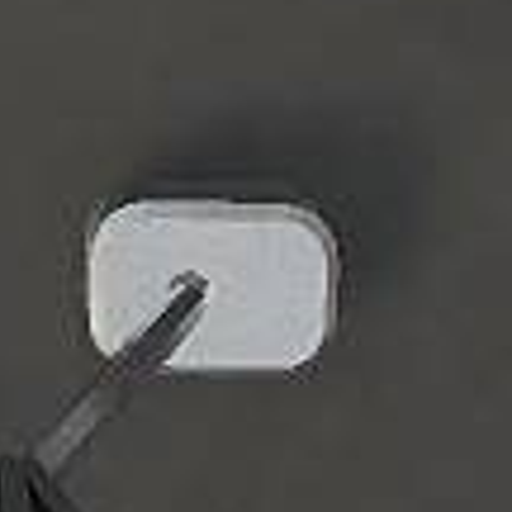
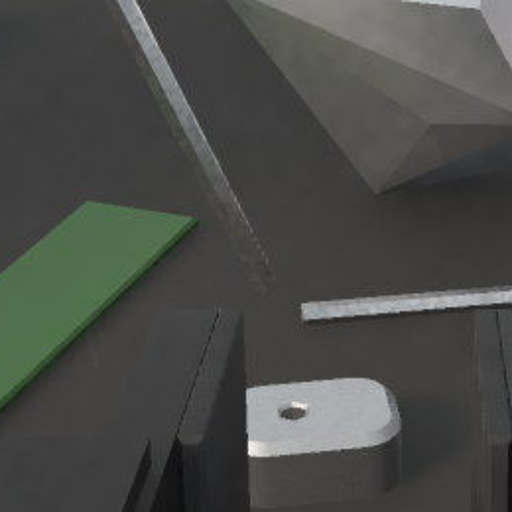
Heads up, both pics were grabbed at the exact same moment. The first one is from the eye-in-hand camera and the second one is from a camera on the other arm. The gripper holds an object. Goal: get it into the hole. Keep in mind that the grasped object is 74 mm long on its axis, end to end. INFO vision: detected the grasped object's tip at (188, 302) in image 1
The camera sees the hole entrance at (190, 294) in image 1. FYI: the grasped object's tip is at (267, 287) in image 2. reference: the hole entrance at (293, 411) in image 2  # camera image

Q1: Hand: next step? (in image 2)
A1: Tilt the object's back end 21° right, pivoting on its tip. Move the object 2.4 mm right and 4.5 mm to the near side. Then push it straight in.
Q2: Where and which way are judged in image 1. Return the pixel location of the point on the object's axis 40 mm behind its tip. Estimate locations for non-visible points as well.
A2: (53, 457)
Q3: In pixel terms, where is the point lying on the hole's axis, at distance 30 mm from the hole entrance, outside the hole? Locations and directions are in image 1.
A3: (229, 404)
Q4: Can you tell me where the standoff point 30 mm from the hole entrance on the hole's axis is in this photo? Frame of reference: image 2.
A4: (281, 216)
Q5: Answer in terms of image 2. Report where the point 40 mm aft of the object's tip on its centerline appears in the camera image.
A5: (136, 31)
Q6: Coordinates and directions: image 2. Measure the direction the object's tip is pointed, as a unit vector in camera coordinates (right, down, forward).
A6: [0.36, 0.78, 0.51]
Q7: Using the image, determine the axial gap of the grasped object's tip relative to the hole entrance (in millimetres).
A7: 17.2 mm
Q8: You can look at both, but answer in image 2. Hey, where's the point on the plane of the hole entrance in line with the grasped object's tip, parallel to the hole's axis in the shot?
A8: (275, 395)
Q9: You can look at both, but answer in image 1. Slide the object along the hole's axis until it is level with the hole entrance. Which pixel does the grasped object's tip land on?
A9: (169, 246)
